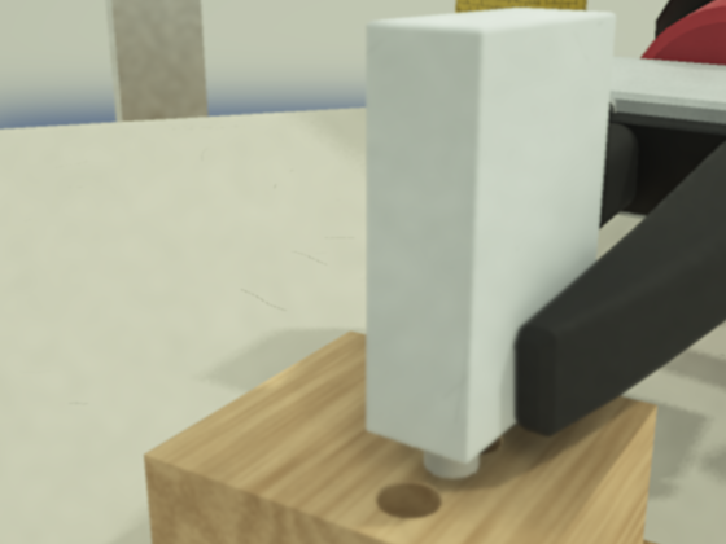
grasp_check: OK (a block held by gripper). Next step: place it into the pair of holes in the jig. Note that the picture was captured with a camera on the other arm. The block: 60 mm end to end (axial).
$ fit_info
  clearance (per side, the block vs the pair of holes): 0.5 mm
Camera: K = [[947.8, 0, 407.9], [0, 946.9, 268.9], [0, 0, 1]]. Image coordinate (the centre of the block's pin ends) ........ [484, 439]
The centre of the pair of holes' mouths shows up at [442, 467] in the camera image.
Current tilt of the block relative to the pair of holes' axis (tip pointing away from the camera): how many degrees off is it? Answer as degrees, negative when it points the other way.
0

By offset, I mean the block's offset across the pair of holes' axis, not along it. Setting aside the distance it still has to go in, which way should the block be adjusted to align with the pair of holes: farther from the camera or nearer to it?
Nearer

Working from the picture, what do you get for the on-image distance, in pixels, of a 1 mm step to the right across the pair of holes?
7.2

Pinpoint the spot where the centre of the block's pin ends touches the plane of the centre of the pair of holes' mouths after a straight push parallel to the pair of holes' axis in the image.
[483, 444]

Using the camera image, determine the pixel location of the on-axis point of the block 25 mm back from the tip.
[491, 277]

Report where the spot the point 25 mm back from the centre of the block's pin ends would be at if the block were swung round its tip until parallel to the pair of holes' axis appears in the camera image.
[490, 278]

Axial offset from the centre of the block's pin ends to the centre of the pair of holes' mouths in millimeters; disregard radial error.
1 mm

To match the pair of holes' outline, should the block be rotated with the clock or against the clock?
against

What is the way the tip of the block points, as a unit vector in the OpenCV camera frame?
[-0.01, 0.95, 0.32]

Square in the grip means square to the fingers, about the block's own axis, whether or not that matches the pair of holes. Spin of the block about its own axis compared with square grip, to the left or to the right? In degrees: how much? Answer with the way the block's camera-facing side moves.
0°

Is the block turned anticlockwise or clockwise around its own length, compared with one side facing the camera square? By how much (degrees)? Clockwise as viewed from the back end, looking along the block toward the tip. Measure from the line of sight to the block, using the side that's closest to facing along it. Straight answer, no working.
28° clockwise
